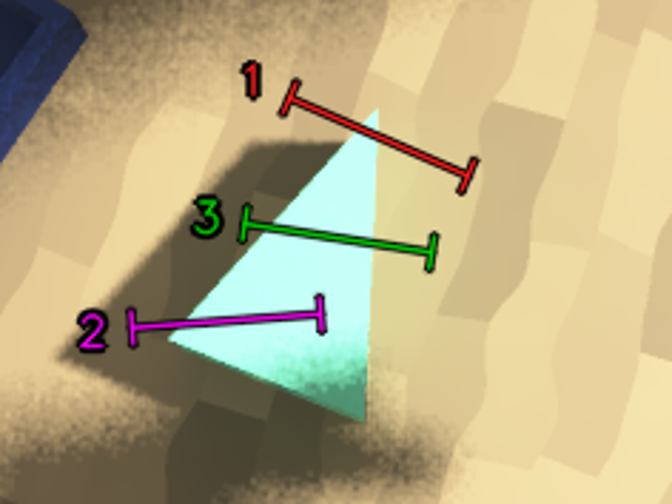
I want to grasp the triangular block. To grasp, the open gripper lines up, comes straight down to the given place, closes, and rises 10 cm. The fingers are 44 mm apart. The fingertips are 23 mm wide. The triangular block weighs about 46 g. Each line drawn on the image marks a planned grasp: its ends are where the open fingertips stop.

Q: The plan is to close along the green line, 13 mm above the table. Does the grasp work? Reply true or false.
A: true
